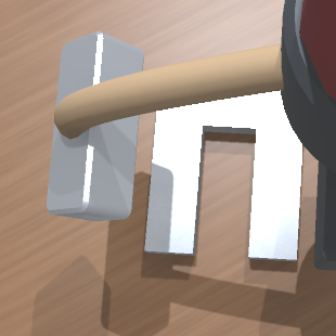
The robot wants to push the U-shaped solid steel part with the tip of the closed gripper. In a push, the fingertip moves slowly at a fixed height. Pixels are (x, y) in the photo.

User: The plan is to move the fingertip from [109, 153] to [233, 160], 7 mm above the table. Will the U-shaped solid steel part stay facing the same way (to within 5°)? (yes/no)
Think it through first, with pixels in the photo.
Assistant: In the photo, it goes mostly right.
The center of mass is at [227, 161].
The push's line passes through the center of mass.
Pushing right, through the center of mass, slides it with almost no turn.
Answer: yes
